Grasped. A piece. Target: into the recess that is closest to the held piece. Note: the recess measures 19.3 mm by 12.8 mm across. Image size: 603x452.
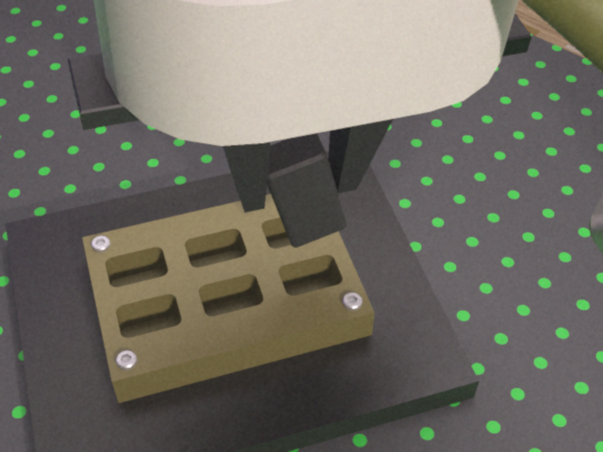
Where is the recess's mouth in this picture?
[310, 274]
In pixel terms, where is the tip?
[315, 225]
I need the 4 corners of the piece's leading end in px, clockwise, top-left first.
[286, 223], [334, 204], [345, 227], [295, 247]
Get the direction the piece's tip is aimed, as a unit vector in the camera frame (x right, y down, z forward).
[0.21, 0.57, 0.80]
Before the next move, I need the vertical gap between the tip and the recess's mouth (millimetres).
25
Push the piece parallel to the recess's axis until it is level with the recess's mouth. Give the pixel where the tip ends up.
[314, 276]
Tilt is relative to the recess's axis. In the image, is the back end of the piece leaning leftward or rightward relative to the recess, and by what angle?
Leftward, 12°
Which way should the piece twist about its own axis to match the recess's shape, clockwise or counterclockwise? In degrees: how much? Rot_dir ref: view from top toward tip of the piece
0°
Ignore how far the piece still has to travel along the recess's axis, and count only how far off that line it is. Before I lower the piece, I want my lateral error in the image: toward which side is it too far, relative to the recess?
The right.
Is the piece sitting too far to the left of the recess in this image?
No
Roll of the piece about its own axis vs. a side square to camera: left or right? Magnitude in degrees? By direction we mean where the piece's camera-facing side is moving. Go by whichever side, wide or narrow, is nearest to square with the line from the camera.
3° right
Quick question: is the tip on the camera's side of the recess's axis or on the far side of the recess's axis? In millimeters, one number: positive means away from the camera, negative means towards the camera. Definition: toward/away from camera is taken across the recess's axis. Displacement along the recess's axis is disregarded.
-1
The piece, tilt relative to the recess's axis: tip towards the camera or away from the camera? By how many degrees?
5° away
